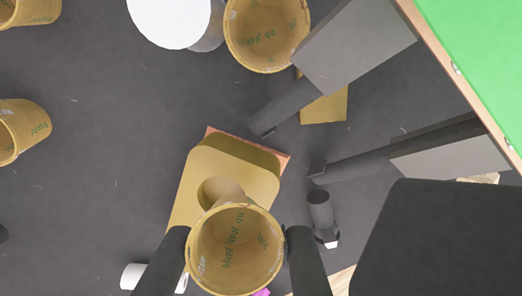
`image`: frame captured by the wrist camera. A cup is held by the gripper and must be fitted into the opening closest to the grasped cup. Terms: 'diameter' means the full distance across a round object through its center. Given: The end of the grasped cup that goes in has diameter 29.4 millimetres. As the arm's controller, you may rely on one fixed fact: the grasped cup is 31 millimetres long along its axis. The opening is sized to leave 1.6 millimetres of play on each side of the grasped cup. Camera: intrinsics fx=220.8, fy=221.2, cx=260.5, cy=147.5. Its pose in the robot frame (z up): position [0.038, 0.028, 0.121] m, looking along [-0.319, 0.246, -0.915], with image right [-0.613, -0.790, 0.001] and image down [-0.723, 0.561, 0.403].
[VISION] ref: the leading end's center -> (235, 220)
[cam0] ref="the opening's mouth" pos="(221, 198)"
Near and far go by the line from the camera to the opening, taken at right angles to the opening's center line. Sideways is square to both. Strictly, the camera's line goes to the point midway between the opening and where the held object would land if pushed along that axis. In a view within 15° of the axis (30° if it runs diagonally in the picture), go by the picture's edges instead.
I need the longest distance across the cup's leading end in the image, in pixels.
54 px
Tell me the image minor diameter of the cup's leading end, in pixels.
51 px
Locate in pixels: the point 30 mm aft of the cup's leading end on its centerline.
(236, 250)
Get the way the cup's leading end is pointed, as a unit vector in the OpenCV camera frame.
[-0.13, -0.09, 0.99]
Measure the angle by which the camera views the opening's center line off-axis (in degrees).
38°
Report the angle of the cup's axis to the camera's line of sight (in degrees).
23°
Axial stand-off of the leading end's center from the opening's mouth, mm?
21.1 mm
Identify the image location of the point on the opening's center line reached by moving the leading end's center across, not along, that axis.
(211, 220)
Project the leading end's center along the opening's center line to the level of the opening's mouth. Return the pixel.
(242, 198)
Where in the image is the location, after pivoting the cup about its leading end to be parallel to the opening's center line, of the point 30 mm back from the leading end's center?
(219, 267)
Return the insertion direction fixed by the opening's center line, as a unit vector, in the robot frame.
[-0.10, -0.06, -0.99]
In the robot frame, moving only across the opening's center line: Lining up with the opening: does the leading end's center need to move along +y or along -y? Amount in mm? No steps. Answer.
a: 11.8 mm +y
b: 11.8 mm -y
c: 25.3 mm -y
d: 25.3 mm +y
a
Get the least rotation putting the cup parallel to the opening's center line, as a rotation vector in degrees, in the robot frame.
[-20, -4, 2]
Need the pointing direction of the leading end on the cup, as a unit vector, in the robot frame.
[-0.17, 0.29, -0.94]
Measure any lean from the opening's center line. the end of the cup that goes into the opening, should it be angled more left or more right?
right
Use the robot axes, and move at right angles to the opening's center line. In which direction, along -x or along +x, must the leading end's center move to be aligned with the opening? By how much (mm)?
+x, 7.2 mm
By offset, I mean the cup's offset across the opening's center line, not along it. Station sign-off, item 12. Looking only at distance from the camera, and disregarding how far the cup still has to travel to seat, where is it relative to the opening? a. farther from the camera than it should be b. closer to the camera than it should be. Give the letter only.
b
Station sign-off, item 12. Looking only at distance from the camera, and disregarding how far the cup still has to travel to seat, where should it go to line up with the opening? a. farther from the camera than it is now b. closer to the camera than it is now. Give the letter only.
a
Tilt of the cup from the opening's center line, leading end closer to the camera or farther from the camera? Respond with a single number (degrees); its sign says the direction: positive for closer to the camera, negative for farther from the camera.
-20
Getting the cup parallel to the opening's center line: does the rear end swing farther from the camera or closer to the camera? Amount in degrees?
farther, 20°
